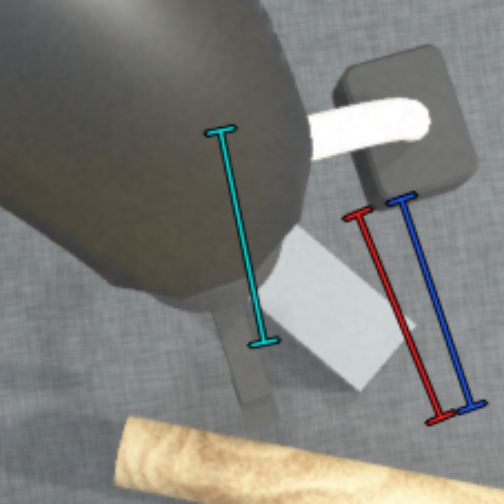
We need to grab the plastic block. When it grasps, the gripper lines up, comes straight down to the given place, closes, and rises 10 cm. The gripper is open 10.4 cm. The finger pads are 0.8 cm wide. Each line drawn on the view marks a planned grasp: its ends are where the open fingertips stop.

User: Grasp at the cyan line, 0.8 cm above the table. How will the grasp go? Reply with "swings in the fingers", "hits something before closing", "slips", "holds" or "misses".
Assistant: slips
